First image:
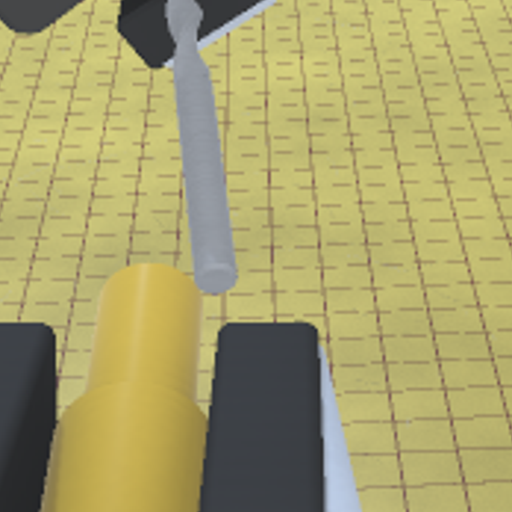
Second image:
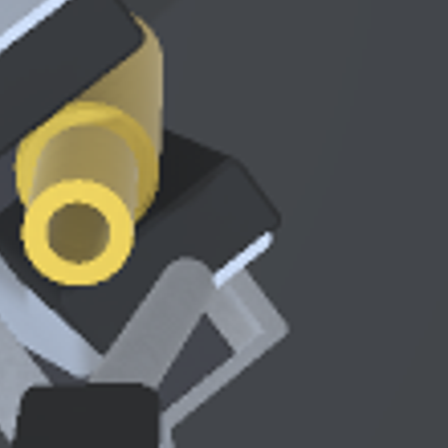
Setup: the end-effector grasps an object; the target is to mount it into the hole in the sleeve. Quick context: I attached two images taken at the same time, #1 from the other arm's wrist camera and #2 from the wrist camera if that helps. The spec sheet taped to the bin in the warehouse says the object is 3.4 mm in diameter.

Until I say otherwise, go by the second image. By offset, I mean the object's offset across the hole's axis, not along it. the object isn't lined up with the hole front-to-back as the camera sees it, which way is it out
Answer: forward, toward the camera
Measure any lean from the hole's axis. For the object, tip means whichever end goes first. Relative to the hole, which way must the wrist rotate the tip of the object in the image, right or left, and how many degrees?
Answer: Left, 12 degrees
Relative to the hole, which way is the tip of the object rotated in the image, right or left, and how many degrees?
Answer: Right, 12 degrees
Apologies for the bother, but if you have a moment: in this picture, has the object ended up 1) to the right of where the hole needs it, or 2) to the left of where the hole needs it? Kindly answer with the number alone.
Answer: 1
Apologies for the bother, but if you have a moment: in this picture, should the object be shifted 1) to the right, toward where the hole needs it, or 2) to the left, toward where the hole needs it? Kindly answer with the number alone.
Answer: 2
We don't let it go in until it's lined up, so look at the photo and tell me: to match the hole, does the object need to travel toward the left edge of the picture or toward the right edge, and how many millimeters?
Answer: Toward the left edge, 7.4 mm
